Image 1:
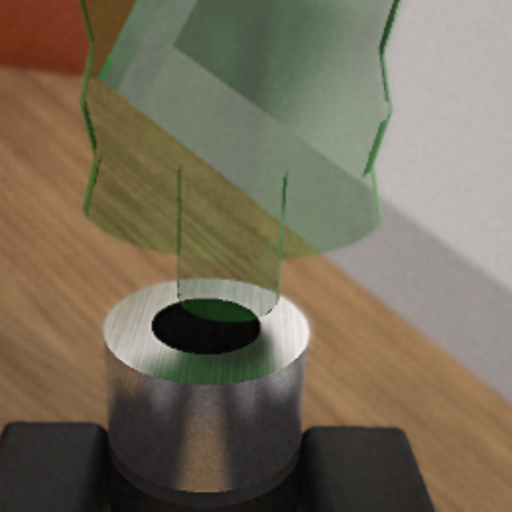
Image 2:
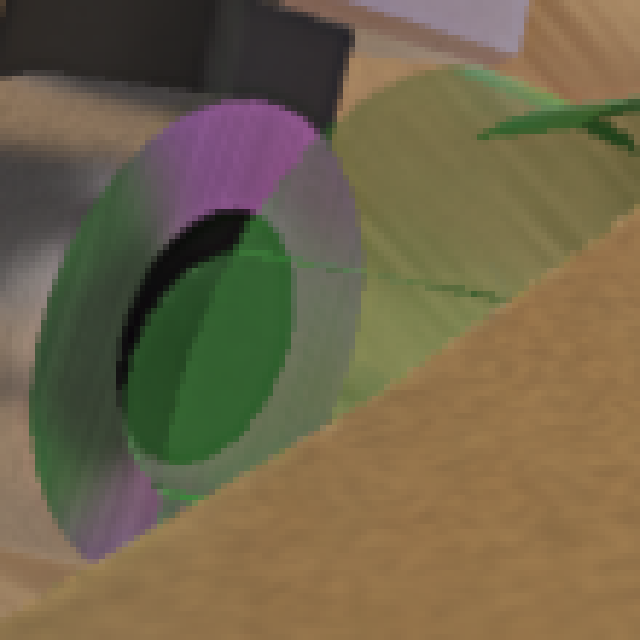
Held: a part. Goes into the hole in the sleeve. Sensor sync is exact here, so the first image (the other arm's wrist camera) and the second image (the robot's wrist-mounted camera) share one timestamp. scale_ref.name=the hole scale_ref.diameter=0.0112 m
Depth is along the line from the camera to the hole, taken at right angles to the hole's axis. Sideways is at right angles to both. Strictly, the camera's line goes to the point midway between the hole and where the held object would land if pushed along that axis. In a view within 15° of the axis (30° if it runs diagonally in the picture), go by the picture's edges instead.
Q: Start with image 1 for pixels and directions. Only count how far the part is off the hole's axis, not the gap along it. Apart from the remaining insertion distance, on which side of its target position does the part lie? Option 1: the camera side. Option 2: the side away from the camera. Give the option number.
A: 2
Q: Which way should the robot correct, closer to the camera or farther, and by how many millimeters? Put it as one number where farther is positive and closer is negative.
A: -1 mm
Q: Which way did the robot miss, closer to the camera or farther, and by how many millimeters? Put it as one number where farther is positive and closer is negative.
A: +1 mm
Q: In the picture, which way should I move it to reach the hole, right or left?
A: left
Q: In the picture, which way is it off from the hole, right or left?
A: right
